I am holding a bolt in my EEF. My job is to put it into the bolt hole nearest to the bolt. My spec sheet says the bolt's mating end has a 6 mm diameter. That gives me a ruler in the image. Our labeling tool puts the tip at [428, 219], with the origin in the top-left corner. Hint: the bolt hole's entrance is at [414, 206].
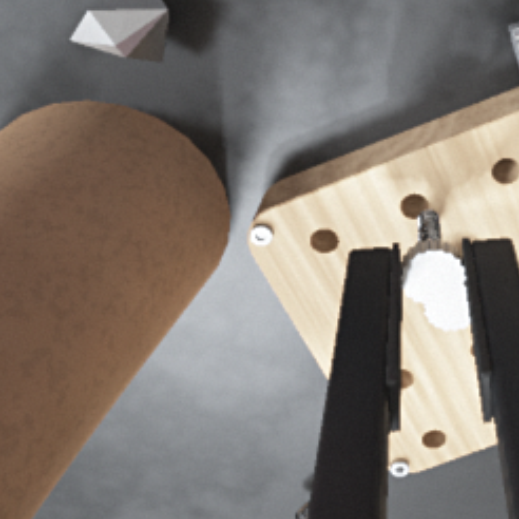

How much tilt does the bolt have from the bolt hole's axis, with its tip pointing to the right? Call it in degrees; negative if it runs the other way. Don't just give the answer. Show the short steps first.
Tip at [428, 219]
20 mm back along its center line: [432, 268]
If it were straight, that would be at [431, 266]
The difference has a component of 1.1 px to the right
At about 4.44 px/mm, that's 1.1 / 4.44 = 0.2 mm
Its back end leans asin(0.2 / 20) = 1° that way, so its tip points to the left
Final answer: -1
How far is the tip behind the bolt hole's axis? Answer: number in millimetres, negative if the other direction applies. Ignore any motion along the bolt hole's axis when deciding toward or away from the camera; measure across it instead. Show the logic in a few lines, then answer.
Tip at [428, 219], bolt hole at [414, 206]
Gap along the axis ≈ 0.2 mm
Pushed straight in, it lands at [428, 218]
Its miss has a component of 12.7 px away from the viewer
Scale that way ≈ 3.43 px/mm
Offset = 12.7 / 3.43 = 3.7 mm
Final answer: 3.7
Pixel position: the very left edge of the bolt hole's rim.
[399, 207]
